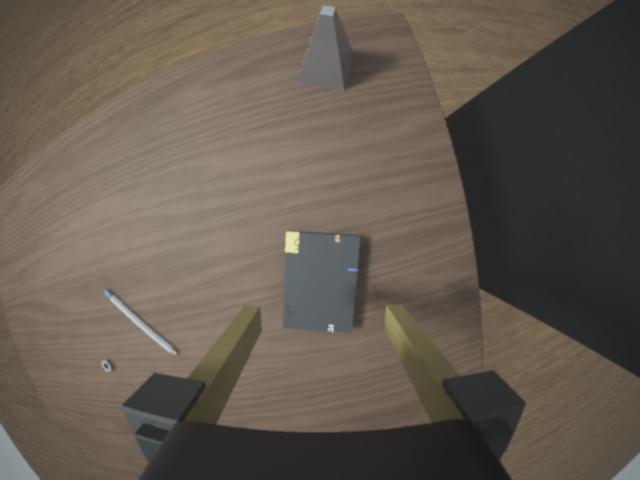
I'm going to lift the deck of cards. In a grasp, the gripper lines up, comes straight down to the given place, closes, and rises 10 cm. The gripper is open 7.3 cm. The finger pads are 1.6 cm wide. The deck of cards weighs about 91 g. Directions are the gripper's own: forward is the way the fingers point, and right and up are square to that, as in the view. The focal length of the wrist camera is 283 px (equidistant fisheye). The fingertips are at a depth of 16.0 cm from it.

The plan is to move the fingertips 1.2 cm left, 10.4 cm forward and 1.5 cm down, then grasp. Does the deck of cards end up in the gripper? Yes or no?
No

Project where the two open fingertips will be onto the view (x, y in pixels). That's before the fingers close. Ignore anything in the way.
(272, 292) and (348, 291)
